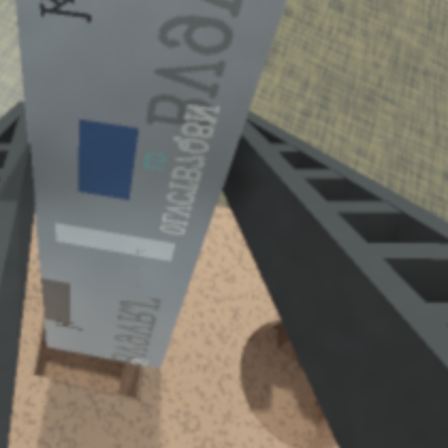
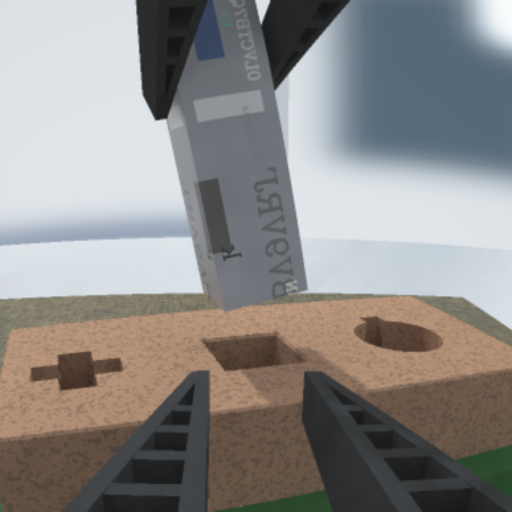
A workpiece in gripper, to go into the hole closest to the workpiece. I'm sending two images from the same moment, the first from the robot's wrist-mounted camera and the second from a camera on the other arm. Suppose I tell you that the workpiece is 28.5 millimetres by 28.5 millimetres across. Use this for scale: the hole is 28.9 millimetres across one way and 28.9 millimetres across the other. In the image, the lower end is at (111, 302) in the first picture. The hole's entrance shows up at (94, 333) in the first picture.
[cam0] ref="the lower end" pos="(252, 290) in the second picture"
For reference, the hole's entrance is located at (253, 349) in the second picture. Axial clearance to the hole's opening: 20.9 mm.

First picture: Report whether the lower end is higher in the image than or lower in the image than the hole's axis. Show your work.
Lower end at (111, 302), hole at (94, 333)
Gap along the axis ≈ 20.9 mm
Pushed straight in, it lands at (95, 326)
Its miss has a component of 7.3 px toward the top of the picture
Scale that way ≈ 3.54 px/mm
Offset = 7.3 / 3.54 = 2.1 mm
Answer: Higher

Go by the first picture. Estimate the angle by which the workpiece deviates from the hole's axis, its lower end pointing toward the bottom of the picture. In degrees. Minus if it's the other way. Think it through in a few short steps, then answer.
Lower end at (111, 302)
50 mm back along its center line: (123, 205)
If it were straight, that would be at (170, 222)
The difference has a component of 14.8 px toward the top of the picture
At about 4.58 px/mm, that's 14.8 / 4.58 = 3.2 mm
Its rear end leans asin(3.2 / 50) = 4° that way, so its lower end points toward the bottom of the picture
Answer: 4

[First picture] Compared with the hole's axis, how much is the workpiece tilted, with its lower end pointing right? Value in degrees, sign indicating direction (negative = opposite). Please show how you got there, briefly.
Lower end at (111, 302)
50 mm back along its center line: (123, 205)
If it were straight, that would be at (170, 222)
The difference has a component of 44.1 px left
At about 4.86 px/mm, that's 44.1 / 4.86 = 9.1 mm
Its rear end leans asin(9.1 / 50) = 10° that way, so its lower end points right
Answer: 10

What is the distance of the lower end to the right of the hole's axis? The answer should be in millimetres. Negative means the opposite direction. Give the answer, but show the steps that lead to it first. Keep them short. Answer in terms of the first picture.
Lower end at (111, 302), hole at (94, 333)
Gap along the axis ≈ 20.9 mm
Pushed straight in, it lands at (95, 326)
Its miss has a component of 1.2 px right
Scale that way ≈ 3.43 px/mm
Offset = 1.2 / 3.43 = 0.3 mm
Answer: 0.3

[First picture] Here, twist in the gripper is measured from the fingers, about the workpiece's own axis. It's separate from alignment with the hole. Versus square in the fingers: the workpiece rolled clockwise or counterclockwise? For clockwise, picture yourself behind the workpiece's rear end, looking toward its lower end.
Clockwise
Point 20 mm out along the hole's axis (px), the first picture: (110, 311)
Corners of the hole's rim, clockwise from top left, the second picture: (203, 340), (276, 333), (308, 360), (226, 370)
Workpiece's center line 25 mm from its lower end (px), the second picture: (239, 219)
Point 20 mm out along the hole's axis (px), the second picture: (255, 294)
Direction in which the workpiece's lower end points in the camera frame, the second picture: [0.20, 0.88, 0.43]
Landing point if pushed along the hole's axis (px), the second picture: (251, 347)
